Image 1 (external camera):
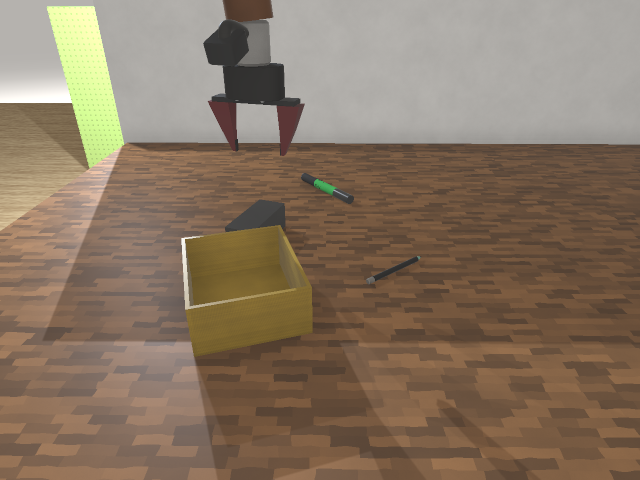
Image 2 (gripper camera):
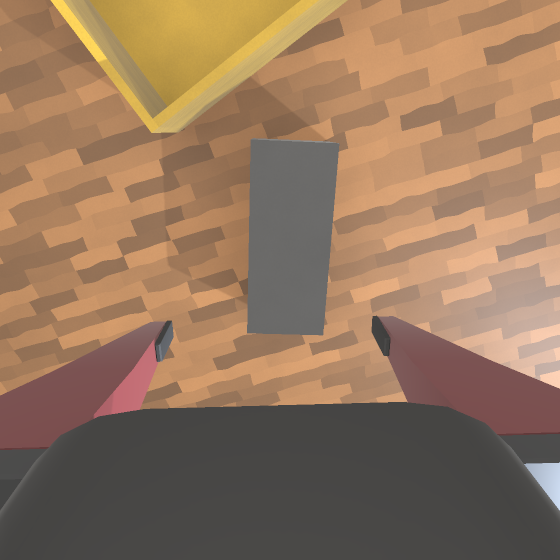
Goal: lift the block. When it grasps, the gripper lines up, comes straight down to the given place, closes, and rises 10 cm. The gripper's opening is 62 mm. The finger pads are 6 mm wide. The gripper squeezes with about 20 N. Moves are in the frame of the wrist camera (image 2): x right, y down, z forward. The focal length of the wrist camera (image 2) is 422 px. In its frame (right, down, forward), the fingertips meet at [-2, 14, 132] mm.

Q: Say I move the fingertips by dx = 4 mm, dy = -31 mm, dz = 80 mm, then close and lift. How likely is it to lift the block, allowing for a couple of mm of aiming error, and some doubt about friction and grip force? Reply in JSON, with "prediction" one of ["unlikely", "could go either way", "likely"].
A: {"prediction": "unlikely"}

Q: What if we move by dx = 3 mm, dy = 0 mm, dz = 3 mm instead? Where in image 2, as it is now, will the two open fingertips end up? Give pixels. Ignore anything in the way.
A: [183, 327] and [377, 322]

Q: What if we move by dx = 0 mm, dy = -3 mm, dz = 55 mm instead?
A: [204, 307] and [344, 304]
